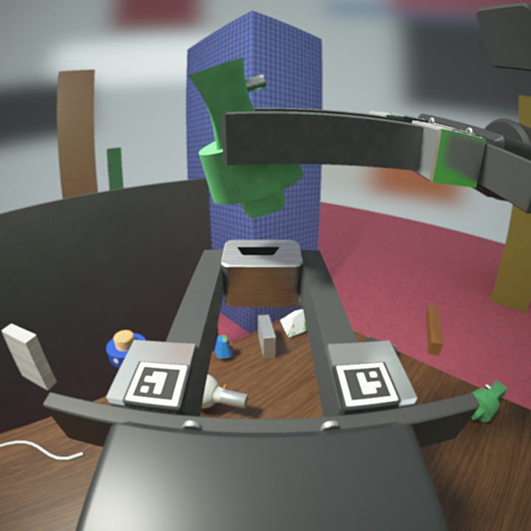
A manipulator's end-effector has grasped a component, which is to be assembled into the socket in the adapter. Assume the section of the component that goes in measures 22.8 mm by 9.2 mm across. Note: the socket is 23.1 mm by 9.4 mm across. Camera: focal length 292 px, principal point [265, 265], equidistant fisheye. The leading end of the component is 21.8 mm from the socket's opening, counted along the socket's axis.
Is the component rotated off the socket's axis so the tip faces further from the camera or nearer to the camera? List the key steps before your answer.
If it were straight, the component would be seen about 68° from end-on
It's seen about 60° from end-on
Its tail end leans 68 - 60 = 8° nearer to the camera, so its tip points further from the camera
Answer: Further
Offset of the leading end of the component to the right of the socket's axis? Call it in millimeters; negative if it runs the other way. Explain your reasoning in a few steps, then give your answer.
Tip at [265, 210], socket at [258, 250]
Gap along the axis ≈ 21.8 mm
Pushed straight in, it lands at [265, 247]
Its miss has a component of 7.2 px to the right
Scale that way ≈ 1.86 px/mm
Offset = 7.2 / 1.86 = 3.9 mm
Answer: 3.9
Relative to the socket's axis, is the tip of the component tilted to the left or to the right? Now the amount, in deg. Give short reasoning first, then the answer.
Tip at [265, 210]
50 mm back along its center line: [234, 117]
If it were straight, that would be at [266, 110]
The difference has a component of 32.1 px to the left
At about 2.27 px/mm, that's 32.1 / 2.27 = 14.1 mm
Its tail end leans asin(14.1 / 50) = 16° that way, so its tip points to the right
Answer: 16° right
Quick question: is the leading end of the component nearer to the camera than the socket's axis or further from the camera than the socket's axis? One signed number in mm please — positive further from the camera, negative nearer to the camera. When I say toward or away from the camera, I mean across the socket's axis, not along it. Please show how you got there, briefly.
Tip at [265, 210], socket at [258, 250]
Gap along the axis ≈ 21.8 mm
Pushed straight in, it lands at [265, 247]
Its miss has a component of 3.4 px further from the camera
Scale that way ≈ 0.93 px/mm
Offset = 3.4 / 0.93 = 3.7 mm
Answer: 3.7
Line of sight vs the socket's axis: 60°
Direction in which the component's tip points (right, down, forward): [0.27, 0.72, 0.64]
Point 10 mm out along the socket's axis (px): [258, 234]
